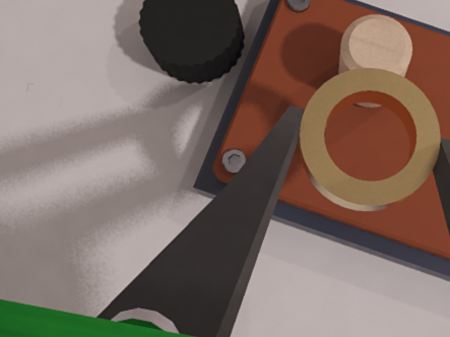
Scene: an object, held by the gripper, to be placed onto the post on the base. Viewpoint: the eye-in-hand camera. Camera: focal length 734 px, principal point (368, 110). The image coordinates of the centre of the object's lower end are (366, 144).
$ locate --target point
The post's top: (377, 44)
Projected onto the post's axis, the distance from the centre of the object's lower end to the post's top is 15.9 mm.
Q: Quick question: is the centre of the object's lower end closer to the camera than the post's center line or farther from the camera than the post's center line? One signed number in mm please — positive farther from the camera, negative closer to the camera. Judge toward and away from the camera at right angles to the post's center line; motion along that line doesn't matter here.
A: -29.5

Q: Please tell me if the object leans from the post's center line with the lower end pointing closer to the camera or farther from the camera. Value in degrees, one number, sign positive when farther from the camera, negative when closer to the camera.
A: 0.7
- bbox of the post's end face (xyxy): [349, 18, 405, 71]
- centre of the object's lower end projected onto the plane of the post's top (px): (362, 159)
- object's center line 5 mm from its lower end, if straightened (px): (367, 139)

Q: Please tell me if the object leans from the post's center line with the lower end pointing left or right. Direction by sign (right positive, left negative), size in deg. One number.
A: -2.2
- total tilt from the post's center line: 2.3 degrees
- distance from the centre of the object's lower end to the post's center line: 29.6 mm
